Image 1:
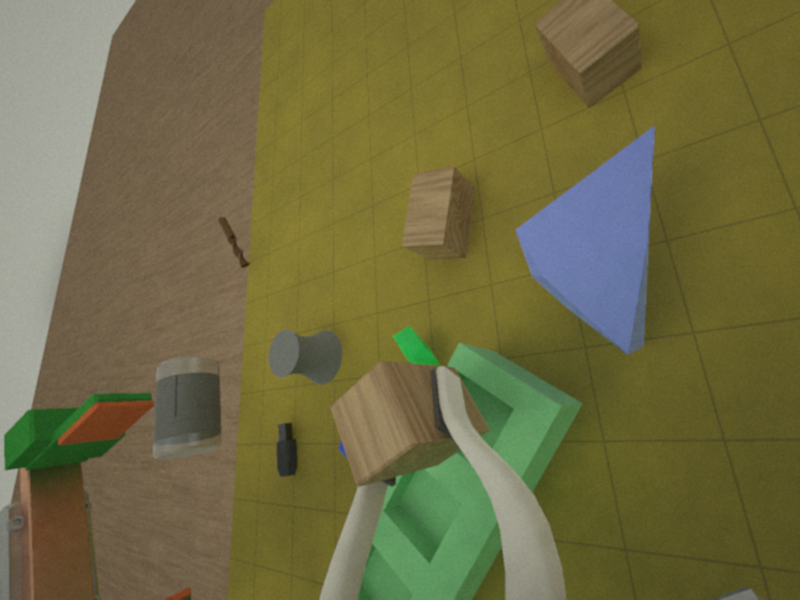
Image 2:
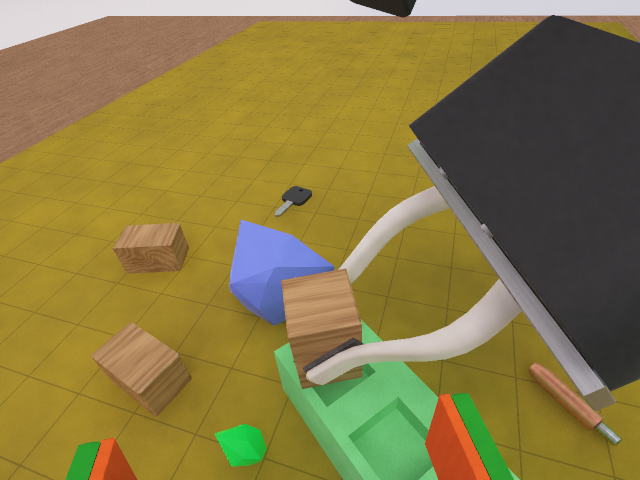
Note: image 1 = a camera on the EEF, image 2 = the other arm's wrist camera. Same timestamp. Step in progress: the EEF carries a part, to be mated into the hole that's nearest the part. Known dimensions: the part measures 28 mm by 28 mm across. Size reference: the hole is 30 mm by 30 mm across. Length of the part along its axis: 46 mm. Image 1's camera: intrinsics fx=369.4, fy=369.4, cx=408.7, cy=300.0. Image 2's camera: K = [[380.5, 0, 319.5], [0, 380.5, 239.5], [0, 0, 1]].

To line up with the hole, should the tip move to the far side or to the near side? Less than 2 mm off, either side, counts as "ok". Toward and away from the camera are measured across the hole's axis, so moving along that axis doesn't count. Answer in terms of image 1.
Near side

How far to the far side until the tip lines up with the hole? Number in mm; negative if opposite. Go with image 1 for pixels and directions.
-2.6

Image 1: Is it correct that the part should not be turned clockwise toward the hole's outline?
Yes

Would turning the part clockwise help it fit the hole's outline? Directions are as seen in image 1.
No.

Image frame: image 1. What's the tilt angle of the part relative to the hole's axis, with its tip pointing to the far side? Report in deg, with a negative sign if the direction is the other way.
-4

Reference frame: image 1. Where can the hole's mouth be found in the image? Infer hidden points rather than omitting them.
[467, 418]

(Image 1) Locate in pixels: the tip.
[447, 415]

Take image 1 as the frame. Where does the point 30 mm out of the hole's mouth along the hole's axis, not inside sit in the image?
[431, 423]

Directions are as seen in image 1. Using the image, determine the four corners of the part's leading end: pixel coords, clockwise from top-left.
[412, 403], [455, 370], [488, 429], [439, 462]

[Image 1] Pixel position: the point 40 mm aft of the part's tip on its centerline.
[380, 421]

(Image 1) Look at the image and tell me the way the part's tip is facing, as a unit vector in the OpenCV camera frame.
[0.63, 0.18, 0.76]

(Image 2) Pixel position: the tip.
[327, 356]

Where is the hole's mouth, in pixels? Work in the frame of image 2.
[333, 366]

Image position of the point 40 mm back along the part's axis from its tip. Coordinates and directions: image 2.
[320, 308]

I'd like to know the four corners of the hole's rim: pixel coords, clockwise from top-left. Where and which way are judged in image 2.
[293, 361], [339, 331], [375, 371], [326, 407]

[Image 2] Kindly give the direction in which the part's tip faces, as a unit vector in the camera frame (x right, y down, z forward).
[0.08, 0.71, 0.70]

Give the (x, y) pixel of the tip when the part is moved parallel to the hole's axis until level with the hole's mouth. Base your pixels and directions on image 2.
[328, 370]

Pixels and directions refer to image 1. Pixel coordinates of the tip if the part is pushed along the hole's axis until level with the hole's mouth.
[461, 414]
